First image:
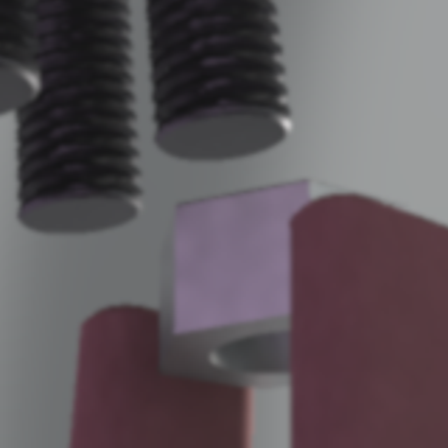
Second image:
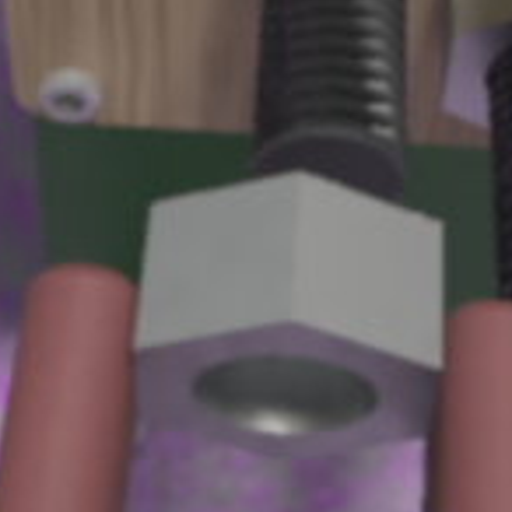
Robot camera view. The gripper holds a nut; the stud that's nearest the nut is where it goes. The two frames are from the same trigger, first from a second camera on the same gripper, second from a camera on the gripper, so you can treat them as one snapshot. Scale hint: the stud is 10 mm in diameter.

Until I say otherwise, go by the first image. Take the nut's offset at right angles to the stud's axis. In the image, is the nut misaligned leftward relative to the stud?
No
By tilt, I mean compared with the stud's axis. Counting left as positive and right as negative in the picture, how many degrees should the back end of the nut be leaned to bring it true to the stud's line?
-4°
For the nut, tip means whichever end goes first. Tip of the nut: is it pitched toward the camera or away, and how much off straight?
Away, 4°
